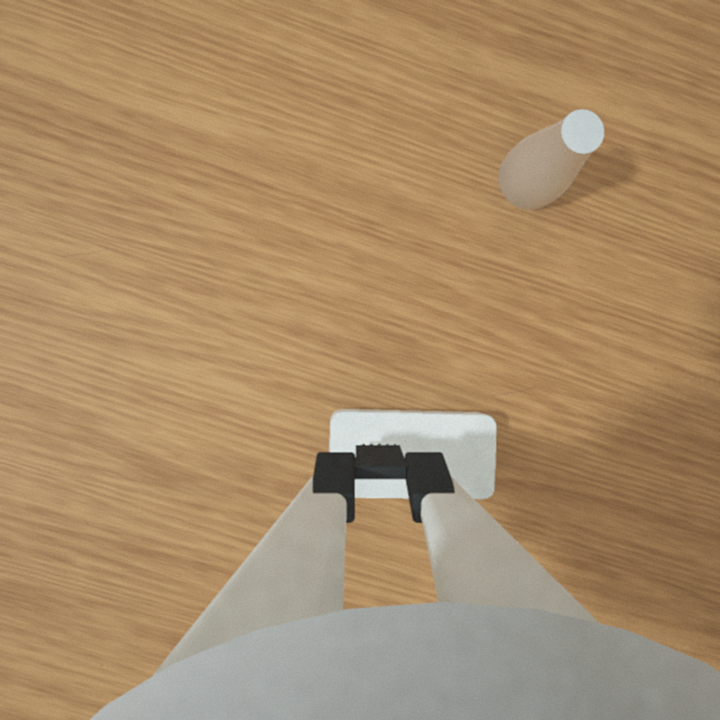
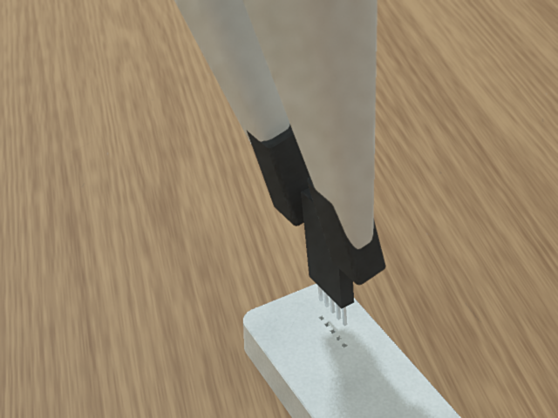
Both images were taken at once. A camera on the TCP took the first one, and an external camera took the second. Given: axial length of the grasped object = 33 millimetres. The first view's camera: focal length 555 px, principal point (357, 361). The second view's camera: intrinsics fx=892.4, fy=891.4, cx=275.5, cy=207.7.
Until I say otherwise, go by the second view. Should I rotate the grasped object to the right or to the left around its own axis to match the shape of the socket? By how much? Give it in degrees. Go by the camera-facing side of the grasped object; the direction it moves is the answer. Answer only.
left, 2°

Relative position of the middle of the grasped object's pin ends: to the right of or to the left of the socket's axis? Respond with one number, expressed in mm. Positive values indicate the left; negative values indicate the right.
0.2

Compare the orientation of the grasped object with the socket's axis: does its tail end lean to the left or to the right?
left

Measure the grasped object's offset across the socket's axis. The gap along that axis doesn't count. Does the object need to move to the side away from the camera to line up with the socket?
No
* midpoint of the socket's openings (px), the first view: (379, 445)
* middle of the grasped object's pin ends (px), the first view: (376, 445)
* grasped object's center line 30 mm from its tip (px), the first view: (380, 469)
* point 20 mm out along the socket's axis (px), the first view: (386, 455)
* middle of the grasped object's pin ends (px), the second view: (332, 312)
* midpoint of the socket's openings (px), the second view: (332, 331)
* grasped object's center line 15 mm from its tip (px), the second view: (329, 265)
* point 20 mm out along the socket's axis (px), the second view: (336, 270)
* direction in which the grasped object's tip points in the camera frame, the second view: [0.09, 0.79, 0.61]
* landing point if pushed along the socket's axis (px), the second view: (332, 326)
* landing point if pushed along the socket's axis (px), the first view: (375, 443)

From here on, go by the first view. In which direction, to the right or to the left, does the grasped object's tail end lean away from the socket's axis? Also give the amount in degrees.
left, 4°

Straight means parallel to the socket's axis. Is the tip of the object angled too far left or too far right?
Too far right
